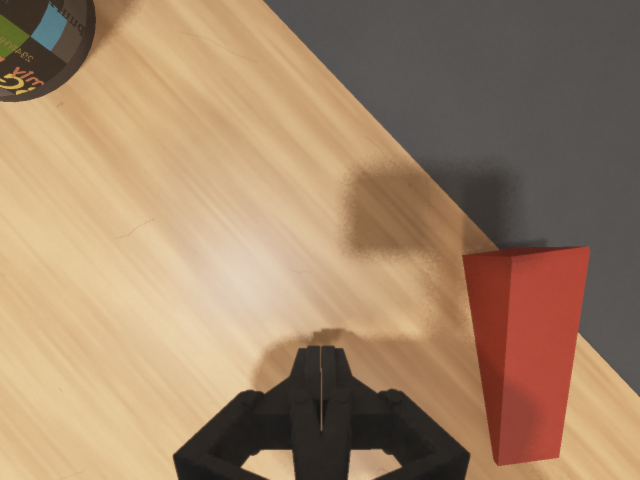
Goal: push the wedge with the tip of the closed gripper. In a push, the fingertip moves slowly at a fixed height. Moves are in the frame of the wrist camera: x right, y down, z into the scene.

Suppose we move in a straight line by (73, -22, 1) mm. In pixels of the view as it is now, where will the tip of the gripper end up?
(510, 304)

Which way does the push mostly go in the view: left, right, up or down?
right

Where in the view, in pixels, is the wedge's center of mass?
(520, 331)

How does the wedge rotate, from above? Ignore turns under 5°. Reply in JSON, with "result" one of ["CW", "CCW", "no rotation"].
{"result": "CW"}
